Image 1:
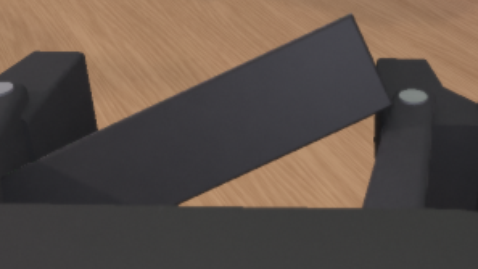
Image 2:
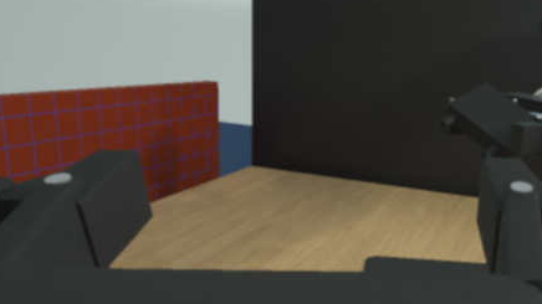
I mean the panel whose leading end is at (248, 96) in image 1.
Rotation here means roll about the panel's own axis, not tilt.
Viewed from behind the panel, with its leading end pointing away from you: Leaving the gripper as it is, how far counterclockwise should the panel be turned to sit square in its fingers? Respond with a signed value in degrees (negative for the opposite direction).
-26

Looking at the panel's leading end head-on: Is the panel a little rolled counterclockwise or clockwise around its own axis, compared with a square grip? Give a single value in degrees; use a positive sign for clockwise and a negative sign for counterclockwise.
+26

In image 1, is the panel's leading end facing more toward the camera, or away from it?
away
